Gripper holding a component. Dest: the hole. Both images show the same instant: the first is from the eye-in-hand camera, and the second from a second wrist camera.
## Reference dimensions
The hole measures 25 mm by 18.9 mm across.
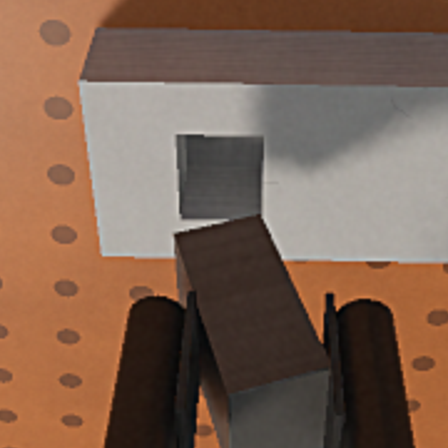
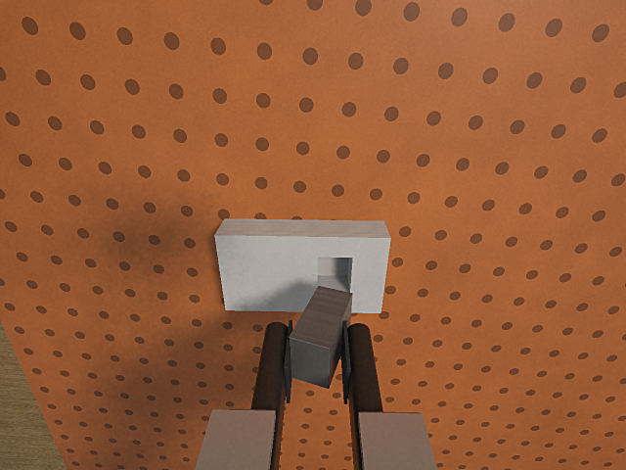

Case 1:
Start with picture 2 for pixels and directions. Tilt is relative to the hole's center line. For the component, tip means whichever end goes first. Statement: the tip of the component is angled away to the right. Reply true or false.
true
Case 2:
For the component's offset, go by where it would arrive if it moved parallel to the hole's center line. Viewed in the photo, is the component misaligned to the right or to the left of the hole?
Left
